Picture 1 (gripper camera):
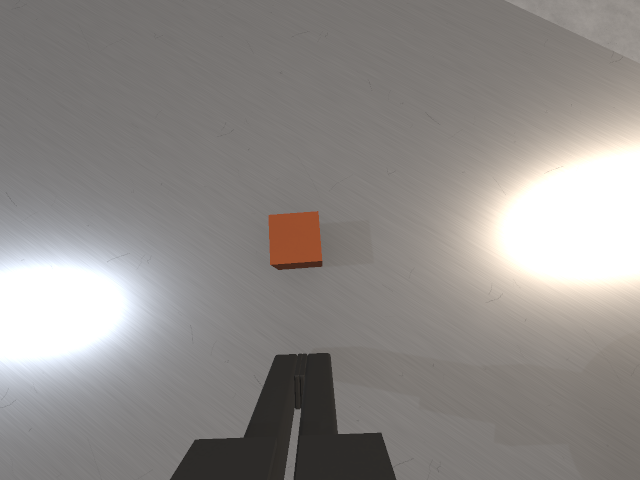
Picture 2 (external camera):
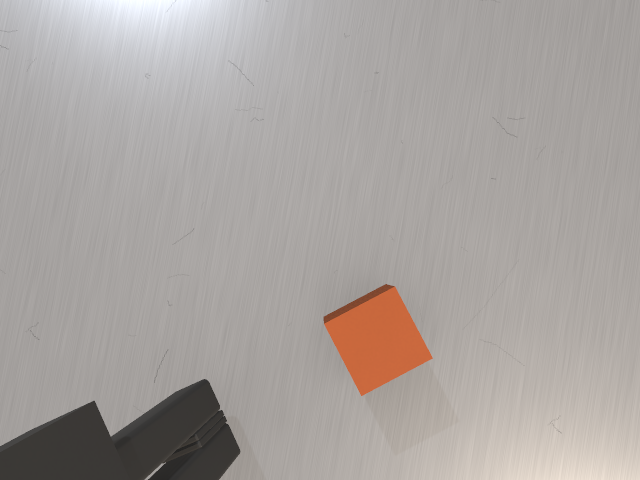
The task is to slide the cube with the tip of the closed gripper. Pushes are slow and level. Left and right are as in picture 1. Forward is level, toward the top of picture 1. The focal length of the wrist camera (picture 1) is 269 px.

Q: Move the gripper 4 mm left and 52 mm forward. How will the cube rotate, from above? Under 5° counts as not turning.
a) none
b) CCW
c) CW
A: a
